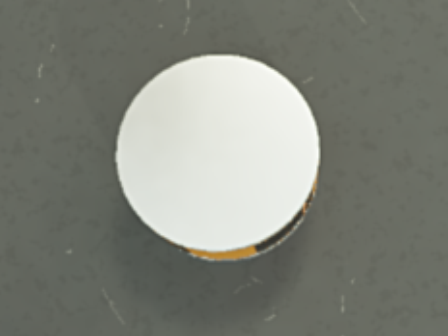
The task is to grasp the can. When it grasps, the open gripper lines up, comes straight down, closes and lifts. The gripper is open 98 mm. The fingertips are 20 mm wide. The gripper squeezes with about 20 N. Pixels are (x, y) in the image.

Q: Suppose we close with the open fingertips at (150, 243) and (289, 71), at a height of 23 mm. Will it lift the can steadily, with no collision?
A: Yes
